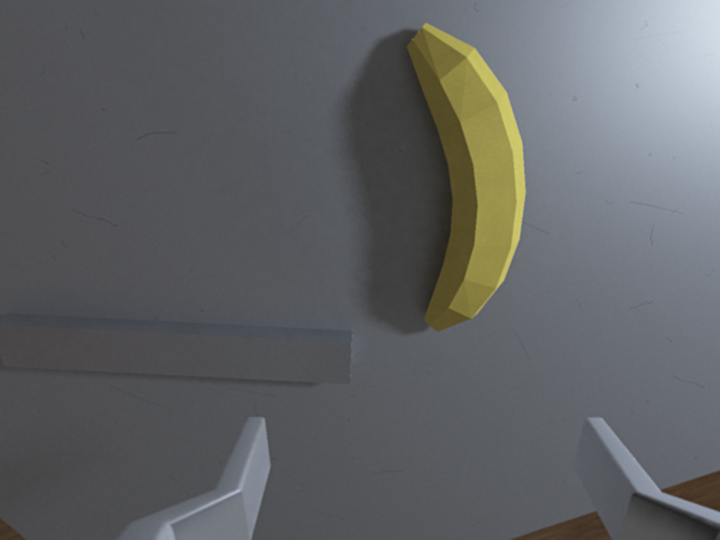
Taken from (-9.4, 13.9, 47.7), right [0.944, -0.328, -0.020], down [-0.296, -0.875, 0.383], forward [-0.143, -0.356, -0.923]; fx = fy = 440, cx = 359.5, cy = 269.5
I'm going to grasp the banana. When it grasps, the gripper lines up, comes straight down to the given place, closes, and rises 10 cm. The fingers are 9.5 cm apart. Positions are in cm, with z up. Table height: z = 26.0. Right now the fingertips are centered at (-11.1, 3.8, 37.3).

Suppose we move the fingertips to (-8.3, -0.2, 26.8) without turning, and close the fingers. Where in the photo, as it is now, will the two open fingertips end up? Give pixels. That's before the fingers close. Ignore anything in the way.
(383, 342) and (557, 341)

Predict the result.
A finger catches its edge, and pushes it aside.

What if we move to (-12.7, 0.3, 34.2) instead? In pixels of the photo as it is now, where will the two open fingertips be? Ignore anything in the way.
(283, 459) and (518, 460)

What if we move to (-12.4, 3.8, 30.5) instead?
(273, 339) and (483, 338)

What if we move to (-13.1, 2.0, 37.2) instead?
(235, 494) and (523, 496)

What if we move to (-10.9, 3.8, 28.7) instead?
(309, 312) and (504, 311)

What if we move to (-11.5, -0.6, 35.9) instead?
(314, 504) and (570, 506)

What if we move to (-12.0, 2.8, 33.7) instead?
(277, 400) and (518, 400)

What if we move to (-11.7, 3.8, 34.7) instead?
(268, 393) and (530, 393)
